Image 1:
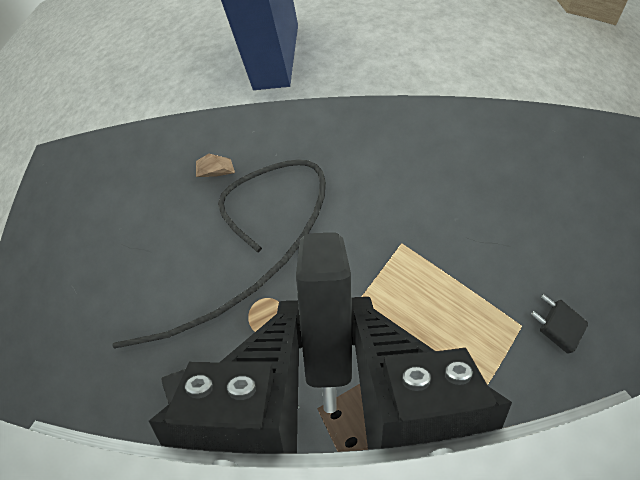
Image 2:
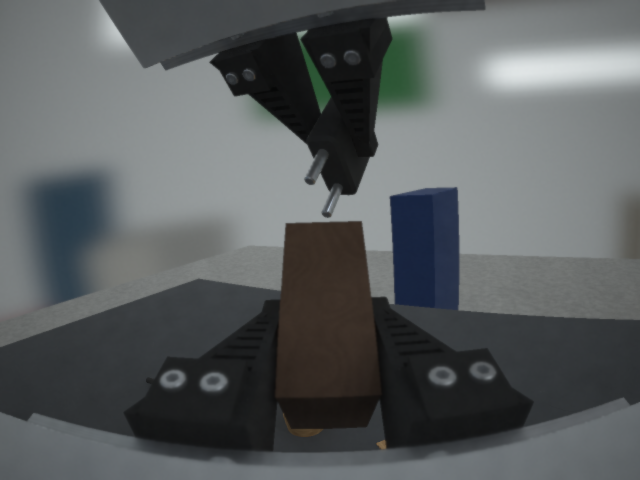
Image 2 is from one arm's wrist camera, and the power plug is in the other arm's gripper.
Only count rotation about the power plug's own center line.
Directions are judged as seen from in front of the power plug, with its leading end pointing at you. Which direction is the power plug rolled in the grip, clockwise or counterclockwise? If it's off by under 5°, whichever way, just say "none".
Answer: none
